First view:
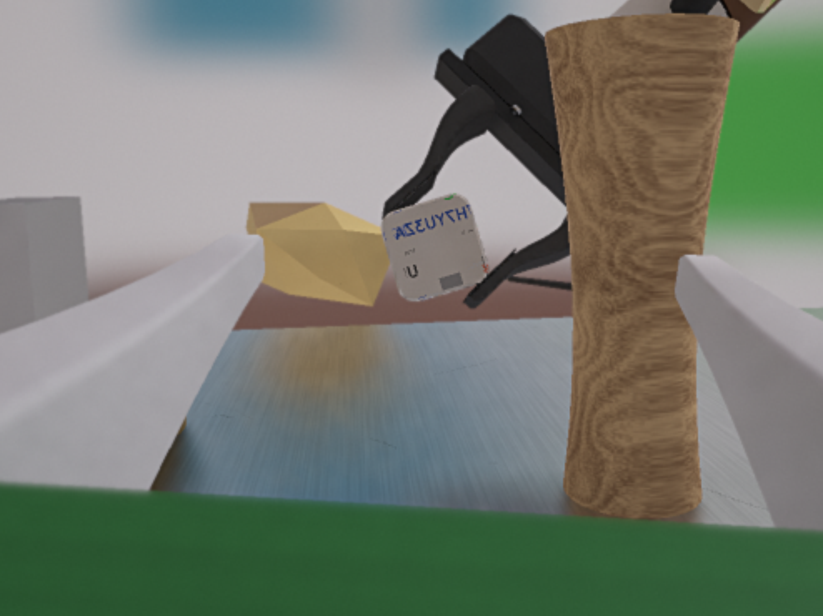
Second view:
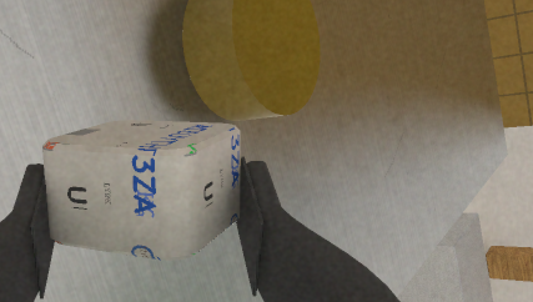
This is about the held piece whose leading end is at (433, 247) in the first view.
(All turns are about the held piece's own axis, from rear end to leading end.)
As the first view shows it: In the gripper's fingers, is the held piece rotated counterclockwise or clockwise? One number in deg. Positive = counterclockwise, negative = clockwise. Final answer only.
-28.3
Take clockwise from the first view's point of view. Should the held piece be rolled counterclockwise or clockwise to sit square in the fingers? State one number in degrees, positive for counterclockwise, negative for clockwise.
28.3
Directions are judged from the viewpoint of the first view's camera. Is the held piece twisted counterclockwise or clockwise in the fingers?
Clockwise
